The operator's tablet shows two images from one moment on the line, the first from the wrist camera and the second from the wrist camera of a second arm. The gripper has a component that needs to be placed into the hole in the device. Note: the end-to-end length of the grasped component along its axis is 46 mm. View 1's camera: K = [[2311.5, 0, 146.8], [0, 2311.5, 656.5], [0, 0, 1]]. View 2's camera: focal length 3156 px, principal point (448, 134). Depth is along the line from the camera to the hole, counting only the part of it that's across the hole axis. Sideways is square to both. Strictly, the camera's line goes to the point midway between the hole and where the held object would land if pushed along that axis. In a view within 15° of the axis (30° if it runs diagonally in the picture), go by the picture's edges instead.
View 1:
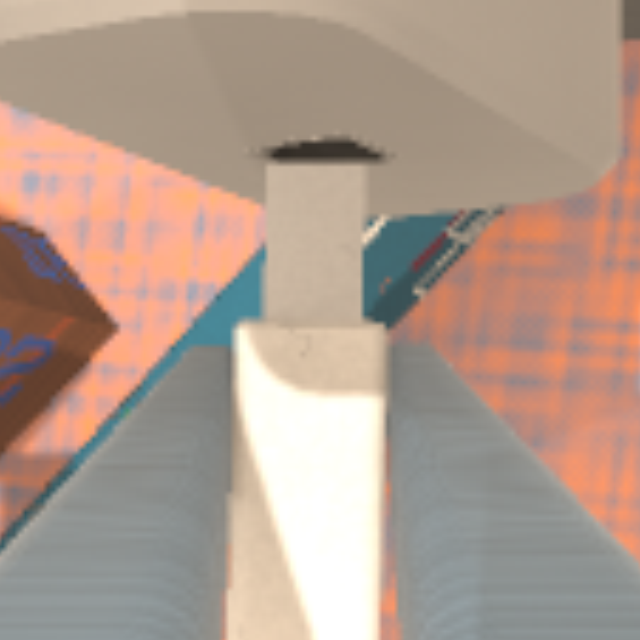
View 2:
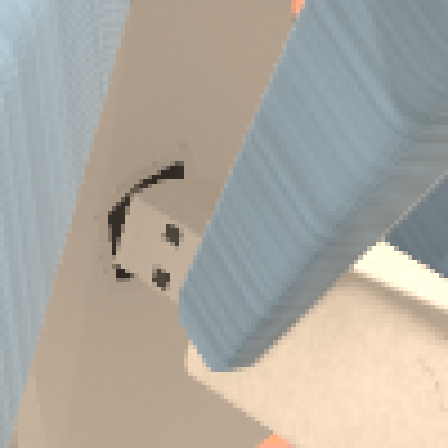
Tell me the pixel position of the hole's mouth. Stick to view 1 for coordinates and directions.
(321, 153)
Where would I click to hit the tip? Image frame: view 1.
(316, 169)
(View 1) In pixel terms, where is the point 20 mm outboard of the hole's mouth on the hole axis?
(322, 417)
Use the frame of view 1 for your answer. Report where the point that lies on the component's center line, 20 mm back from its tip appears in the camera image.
(309, 434)
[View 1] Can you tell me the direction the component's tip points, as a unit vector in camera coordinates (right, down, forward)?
[0.03, -1.00, -0.05]
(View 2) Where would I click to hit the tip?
(158, 226)
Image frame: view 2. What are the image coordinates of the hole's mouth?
(150, 226)
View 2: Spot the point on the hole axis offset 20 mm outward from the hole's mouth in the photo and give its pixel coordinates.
(326, 319)
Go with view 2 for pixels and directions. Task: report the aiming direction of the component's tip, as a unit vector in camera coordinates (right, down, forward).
[-0.66, -0.37, 0.65]
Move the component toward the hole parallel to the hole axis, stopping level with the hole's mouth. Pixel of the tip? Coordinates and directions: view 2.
(147, 220)
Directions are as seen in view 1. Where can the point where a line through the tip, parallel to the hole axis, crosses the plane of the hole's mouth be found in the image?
(316, 152)
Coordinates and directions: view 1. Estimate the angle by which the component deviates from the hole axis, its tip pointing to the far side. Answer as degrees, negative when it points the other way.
-3
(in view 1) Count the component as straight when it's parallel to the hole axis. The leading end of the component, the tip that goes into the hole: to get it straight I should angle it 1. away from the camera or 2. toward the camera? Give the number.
1
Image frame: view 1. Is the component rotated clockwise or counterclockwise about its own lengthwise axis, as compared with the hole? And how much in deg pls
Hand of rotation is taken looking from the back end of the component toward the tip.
25 deg clockwise
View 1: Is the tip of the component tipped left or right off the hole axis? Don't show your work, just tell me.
Right
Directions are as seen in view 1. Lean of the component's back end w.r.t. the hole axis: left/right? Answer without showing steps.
Left
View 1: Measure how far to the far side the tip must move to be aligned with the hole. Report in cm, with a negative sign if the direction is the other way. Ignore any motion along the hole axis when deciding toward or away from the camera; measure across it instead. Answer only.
0.05
